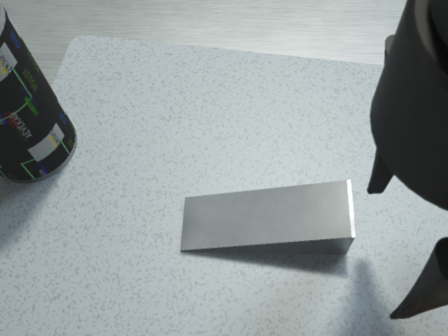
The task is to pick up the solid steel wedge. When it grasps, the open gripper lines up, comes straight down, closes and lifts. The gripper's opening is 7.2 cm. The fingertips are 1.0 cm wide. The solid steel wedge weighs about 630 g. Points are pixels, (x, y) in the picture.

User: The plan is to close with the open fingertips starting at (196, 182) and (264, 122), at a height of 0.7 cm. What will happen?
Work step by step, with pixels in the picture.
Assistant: Way in: clear.
Between the pads: nothing. They close 1.0 cm to the side of it.
Answer: The fingers miss it, and close on air.
